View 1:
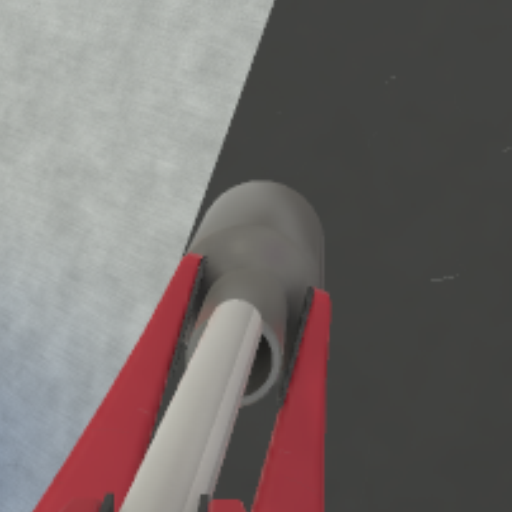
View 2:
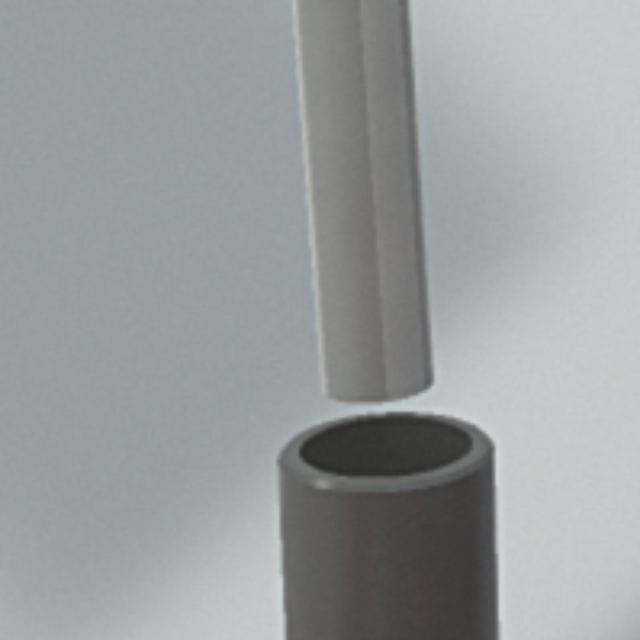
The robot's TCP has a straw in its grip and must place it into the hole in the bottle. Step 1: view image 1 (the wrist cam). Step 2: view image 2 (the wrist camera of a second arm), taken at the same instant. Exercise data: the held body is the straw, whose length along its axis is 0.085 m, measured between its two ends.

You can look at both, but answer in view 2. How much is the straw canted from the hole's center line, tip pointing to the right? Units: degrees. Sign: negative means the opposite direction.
+2
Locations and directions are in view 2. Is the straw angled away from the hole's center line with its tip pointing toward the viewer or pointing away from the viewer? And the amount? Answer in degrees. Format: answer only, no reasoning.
0°
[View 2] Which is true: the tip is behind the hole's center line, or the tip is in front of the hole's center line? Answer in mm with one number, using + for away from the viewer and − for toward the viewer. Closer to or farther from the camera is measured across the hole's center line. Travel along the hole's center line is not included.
+6.0
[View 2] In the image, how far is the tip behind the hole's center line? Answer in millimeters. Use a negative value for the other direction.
+6.0
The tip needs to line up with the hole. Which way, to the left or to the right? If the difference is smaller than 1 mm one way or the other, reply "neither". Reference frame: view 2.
neither
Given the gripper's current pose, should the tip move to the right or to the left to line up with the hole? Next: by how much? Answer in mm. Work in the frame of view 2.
Right, 0.4 mm
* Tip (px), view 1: (236, 326)
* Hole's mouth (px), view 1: (234, 359)
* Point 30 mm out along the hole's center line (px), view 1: (218, 423)
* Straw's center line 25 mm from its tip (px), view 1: (217, 374)
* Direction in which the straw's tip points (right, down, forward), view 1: [0.06, -0.01, 1.00]
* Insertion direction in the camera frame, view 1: [0.02, 0.00, 1.00]
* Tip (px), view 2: (378, 384)
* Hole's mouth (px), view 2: (386, 445)
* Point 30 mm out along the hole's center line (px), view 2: (372, 22)
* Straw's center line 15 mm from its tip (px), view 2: (364, 186)
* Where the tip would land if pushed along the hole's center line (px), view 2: (379, 418)
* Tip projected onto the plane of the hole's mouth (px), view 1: (237, 321)
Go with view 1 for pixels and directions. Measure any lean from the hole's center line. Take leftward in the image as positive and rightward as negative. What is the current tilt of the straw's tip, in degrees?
-2°
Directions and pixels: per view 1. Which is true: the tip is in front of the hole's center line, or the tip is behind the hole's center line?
In front
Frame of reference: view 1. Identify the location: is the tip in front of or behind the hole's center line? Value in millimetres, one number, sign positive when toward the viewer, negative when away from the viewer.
+5.9
